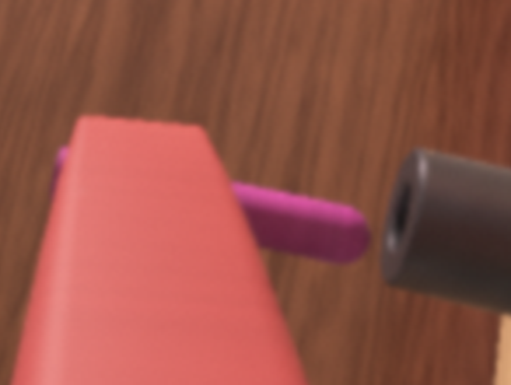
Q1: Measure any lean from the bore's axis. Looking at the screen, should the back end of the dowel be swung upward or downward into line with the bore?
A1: upward
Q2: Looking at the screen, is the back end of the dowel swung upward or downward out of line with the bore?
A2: downward
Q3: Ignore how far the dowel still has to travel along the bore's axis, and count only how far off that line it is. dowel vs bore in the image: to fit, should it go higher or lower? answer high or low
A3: high
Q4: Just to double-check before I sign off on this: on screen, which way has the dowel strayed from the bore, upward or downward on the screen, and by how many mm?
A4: Downward, 3.8 mm
